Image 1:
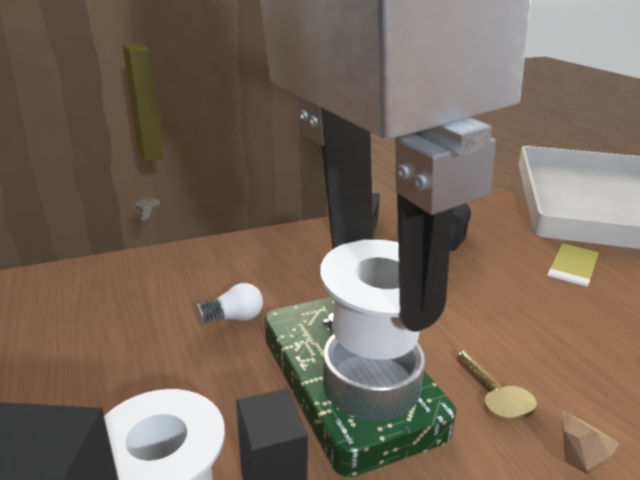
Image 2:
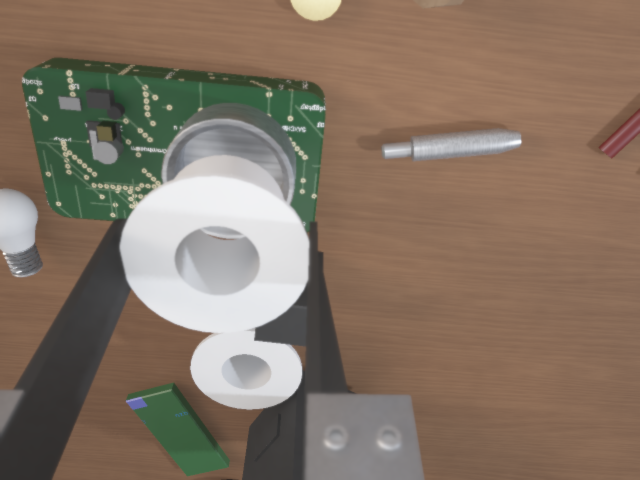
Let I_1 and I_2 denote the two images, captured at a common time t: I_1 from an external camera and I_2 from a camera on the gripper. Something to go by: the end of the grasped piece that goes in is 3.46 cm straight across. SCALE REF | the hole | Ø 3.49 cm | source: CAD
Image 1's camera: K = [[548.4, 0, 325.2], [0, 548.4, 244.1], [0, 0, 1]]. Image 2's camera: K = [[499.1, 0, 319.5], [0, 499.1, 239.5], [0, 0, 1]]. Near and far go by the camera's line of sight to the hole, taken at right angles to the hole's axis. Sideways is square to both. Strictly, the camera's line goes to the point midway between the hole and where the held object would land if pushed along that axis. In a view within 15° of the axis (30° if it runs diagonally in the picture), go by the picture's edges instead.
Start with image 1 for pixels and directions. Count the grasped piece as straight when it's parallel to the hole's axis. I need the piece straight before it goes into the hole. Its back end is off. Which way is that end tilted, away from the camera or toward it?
Toward the camera.

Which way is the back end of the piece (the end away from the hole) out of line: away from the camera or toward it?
Toward it

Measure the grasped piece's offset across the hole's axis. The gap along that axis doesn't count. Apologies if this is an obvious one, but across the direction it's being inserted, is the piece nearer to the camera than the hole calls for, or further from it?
nearer

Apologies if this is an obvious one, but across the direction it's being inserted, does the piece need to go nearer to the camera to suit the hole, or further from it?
further

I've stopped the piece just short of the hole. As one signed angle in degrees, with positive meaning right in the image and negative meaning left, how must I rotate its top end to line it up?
-3°

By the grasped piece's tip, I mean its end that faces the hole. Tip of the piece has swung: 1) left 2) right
1
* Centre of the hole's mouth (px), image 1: (374, 353)
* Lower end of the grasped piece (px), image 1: (375, 328)
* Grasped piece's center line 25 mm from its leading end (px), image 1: (382, 277)
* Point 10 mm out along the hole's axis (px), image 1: (375, 334)
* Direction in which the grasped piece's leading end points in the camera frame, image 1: [-0.06, 0.85, 0.53]
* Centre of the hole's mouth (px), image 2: (228, 183)
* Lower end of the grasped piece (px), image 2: (226, 209)
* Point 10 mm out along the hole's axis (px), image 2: (223, 198)
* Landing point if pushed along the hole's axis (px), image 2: (233, 188)
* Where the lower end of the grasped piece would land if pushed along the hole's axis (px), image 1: (372, 356)
